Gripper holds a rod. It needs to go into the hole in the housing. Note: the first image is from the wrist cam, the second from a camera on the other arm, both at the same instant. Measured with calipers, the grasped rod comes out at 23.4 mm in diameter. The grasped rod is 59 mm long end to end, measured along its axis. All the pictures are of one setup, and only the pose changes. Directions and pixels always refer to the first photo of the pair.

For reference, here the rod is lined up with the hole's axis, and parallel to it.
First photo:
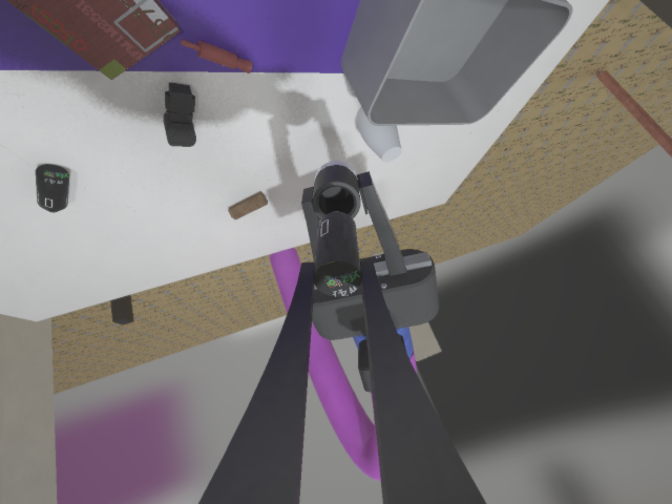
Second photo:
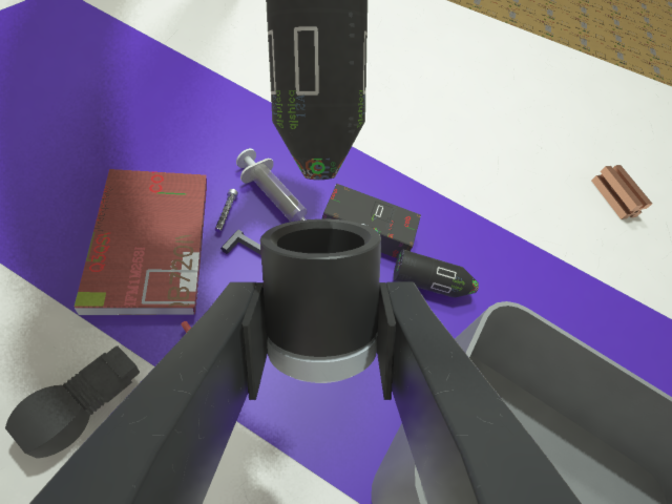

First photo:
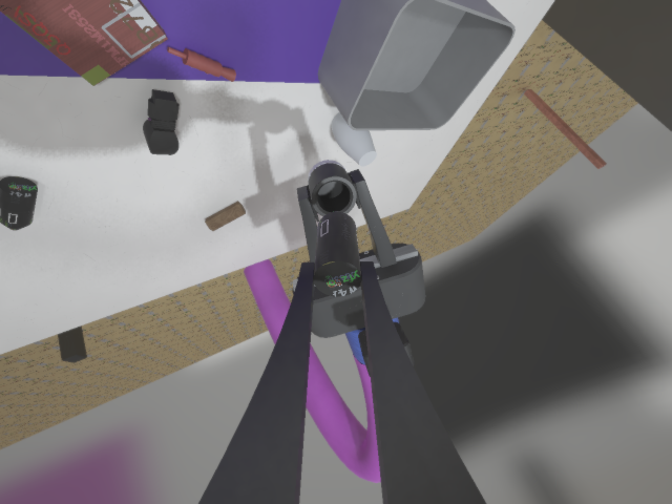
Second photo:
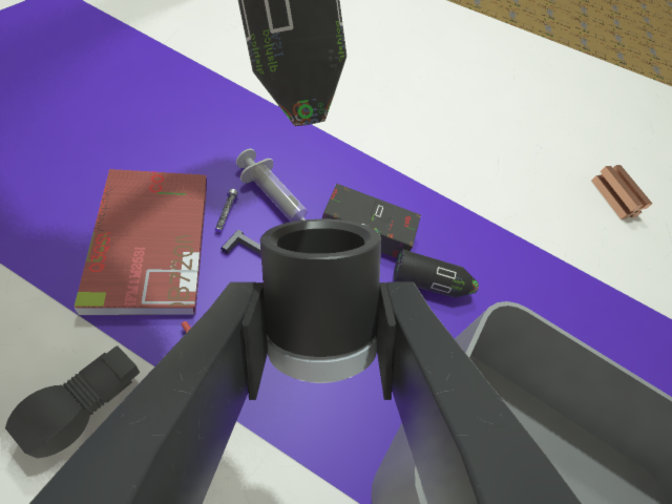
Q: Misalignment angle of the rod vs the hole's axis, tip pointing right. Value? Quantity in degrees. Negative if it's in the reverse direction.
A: 9
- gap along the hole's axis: 30 mm
